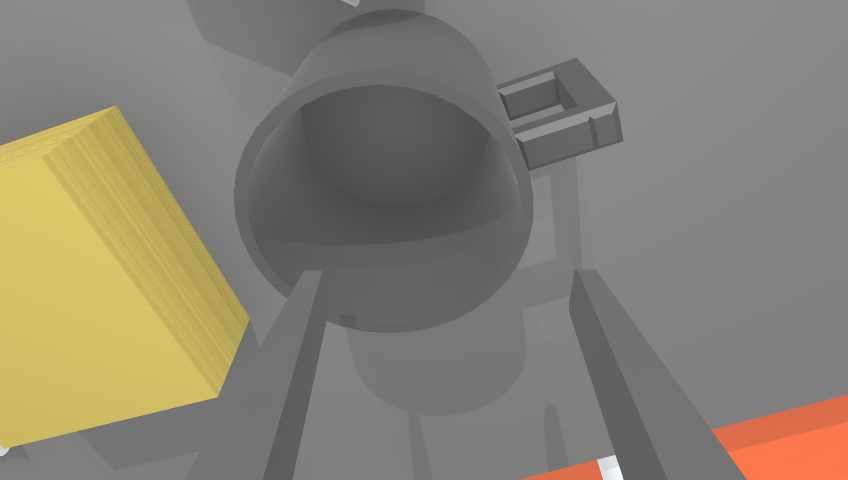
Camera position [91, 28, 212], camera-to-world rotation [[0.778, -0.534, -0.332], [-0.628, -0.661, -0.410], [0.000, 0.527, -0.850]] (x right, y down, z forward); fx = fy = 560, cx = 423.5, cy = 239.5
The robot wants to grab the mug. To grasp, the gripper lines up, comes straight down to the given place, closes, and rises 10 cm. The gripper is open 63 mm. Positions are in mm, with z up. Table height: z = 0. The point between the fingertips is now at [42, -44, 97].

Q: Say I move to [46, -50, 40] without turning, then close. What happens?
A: It's held firmly, and lifts cleanly.
